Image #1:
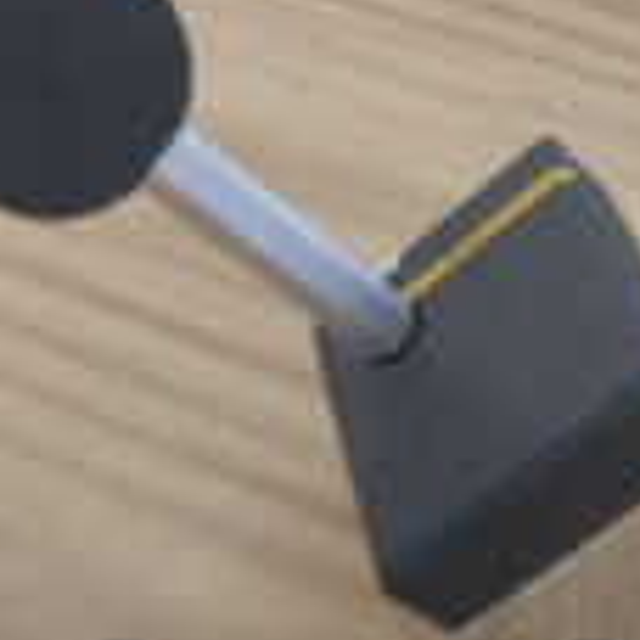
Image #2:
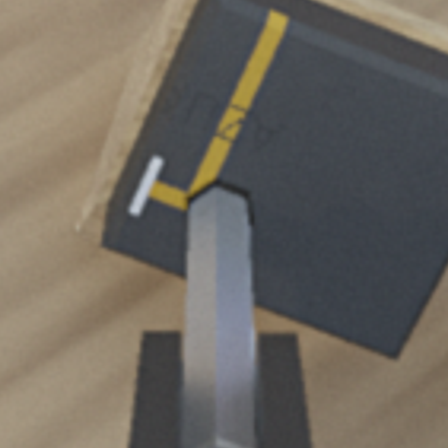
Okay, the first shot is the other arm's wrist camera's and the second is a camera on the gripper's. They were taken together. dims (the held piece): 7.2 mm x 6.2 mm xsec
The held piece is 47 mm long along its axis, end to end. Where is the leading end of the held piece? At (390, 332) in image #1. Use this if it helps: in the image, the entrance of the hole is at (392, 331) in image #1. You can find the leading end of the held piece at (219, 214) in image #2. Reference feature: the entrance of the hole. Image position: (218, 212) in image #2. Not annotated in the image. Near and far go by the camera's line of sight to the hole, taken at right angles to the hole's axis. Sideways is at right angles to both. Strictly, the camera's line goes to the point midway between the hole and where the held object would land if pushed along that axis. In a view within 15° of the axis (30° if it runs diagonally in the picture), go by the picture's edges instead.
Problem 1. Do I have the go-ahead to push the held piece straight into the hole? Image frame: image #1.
Yes. It's lined up and straight, so slide it straight in.
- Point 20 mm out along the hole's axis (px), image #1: (257, 227)
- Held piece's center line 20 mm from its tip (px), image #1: (255, 228)
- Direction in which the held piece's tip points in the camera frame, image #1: [0.68, 0.49, 0.54]
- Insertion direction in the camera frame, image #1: [0.68, 0.49, 0.54]
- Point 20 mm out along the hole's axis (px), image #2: (219, 303)
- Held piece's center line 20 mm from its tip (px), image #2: (219, 305)
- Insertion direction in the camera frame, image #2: [0.06, -0.32, 0.95]
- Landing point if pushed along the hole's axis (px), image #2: (219, 213)
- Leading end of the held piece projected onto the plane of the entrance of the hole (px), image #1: (391, 333)
